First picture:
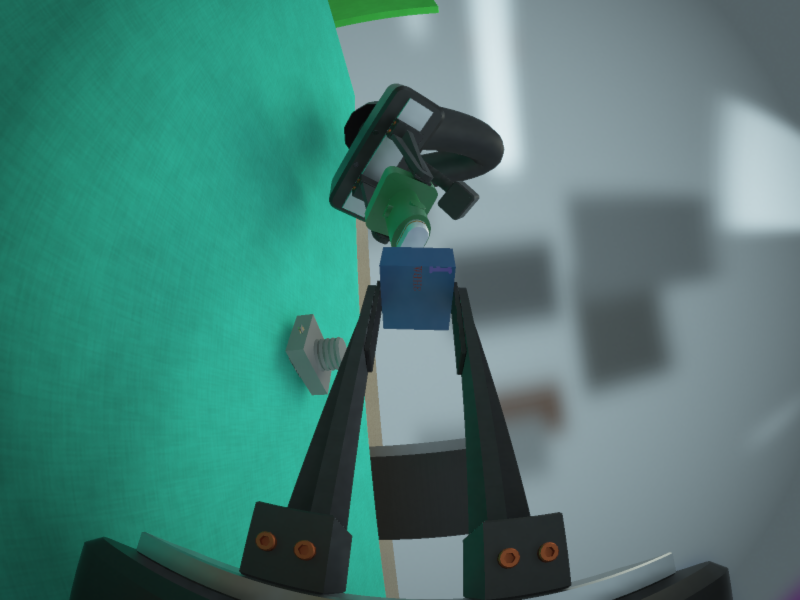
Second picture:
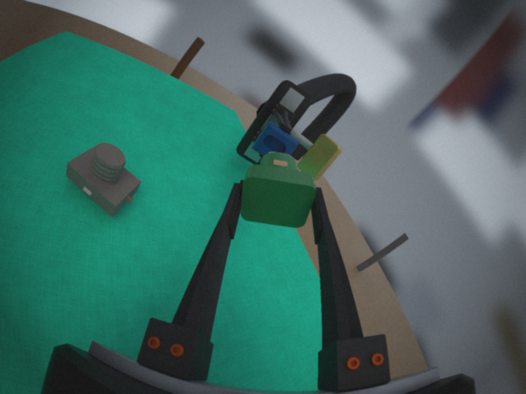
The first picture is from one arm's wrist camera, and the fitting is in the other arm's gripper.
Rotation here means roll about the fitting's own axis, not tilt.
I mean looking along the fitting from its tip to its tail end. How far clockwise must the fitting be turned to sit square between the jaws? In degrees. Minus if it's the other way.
+7
